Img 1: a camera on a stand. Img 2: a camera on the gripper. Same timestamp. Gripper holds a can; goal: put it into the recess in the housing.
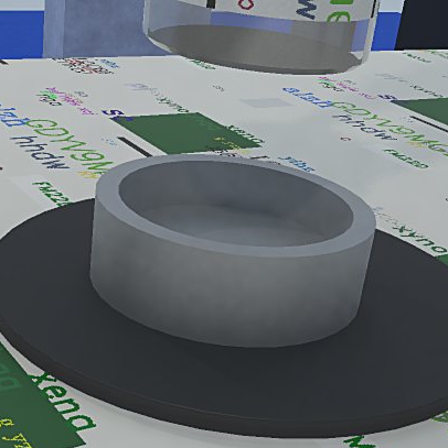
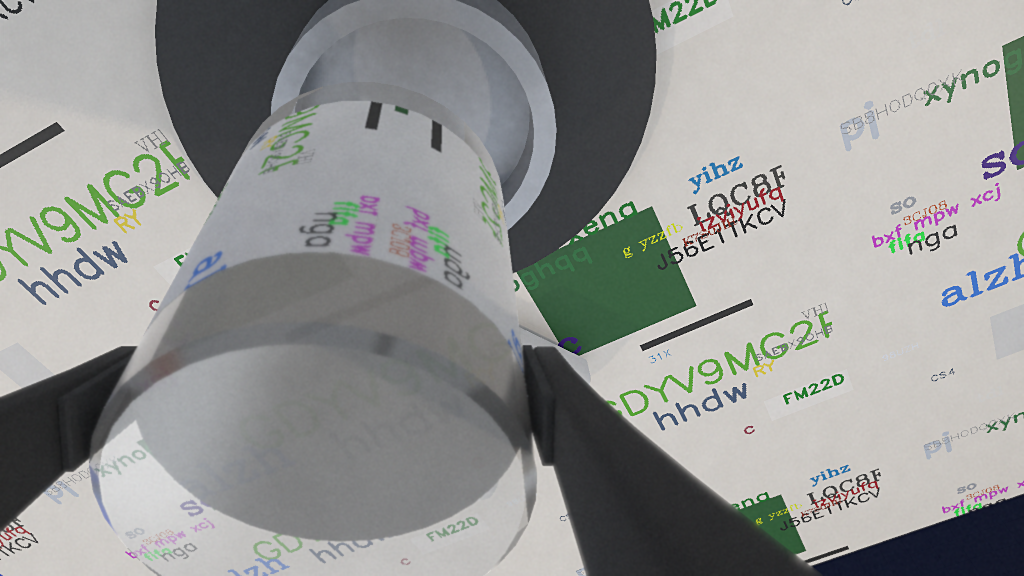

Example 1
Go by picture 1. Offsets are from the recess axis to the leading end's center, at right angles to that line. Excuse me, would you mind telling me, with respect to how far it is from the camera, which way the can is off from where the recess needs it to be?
Too far from the camera
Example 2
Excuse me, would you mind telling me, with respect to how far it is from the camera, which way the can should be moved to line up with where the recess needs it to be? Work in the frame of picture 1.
Nearer the camera
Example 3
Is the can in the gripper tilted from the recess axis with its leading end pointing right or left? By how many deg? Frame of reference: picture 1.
0°
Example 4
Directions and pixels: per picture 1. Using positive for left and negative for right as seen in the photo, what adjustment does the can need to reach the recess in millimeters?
-0.8 mm
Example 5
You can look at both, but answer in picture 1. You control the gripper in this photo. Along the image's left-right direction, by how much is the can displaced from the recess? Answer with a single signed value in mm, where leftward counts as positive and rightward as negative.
+0.8 mm
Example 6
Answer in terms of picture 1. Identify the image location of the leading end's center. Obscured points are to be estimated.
(254, 47)
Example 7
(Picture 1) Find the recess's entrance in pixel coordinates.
(236, 199)
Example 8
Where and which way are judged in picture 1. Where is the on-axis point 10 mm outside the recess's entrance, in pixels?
(240, 167)
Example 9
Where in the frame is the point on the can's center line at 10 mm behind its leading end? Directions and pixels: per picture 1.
(259, 12)
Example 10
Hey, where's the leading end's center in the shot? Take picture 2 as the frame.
(373, 206)
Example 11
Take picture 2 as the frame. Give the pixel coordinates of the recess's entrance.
(415, 139)
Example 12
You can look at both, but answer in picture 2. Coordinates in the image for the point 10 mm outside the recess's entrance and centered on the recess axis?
(414, 153)
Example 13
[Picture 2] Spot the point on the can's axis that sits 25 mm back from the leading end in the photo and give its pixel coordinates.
(363, 258)
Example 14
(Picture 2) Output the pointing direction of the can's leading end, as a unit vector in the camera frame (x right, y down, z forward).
[-0.07, -0.56, 0.83]
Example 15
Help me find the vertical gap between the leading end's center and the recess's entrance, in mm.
43.1
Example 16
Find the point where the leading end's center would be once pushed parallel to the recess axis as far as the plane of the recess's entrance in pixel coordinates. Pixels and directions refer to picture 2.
(385, 137)
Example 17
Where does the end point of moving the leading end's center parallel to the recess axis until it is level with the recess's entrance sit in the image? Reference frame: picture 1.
(235, 189)
